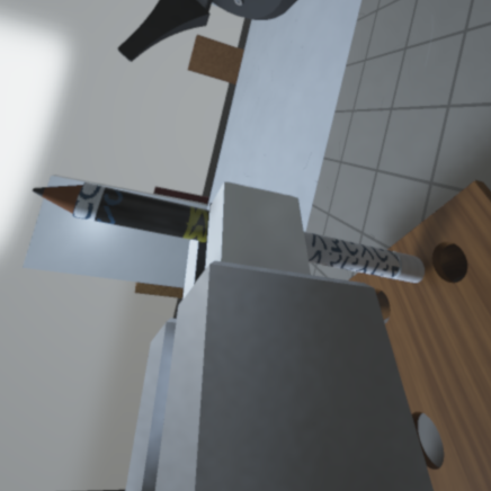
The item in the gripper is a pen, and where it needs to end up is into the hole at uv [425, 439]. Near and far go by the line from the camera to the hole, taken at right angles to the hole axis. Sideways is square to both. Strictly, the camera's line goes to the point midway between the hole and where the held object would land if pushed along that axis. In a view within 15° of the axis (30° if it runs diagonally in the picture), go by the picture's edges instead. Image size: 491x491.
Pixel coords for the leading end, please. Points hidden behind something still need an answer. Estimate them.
[415, 269]

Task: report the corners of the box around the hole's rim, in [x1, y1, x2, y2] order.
[408, 411, 444, 469]

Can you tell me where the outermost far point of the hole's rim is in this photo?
[409, 433]

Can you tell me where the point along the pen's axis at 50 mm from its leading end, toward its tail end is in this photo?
[279, 241]

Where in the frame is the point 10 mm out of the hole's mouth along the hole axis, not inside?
[395, 439]

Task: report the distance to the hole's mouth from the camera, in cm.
13.2 cm

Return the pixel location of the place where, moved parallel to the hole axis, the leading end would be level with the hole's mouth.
[419, 270]

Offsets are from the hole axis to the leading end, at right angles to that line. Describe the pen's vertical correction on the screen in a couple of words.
Move it down

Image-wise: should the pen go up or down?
Down

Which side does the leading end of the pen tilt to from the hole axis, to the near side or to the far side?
Far side

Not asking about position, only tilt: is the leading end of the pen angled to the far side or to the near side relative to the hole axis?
Far side

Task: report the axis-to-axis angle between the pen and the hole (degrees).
4 degrees
